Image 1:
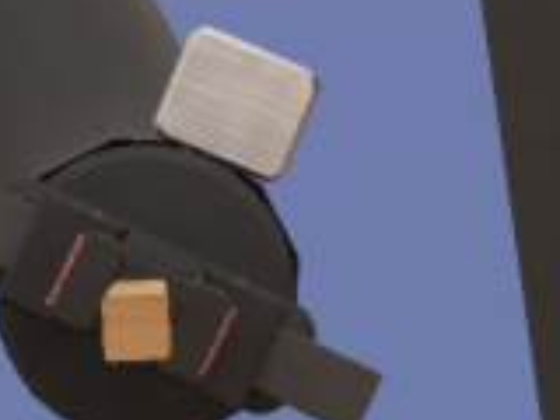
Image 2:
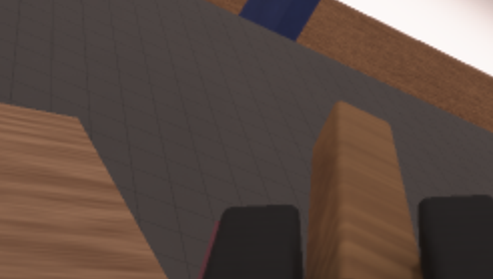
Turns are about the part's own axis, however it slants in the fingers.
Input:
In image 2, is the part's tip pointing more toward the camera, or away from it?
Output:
away
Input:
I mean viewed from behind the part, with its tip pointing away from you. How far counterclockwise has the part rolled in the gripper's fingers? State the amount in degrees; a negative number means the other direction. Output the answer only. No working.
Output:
-29
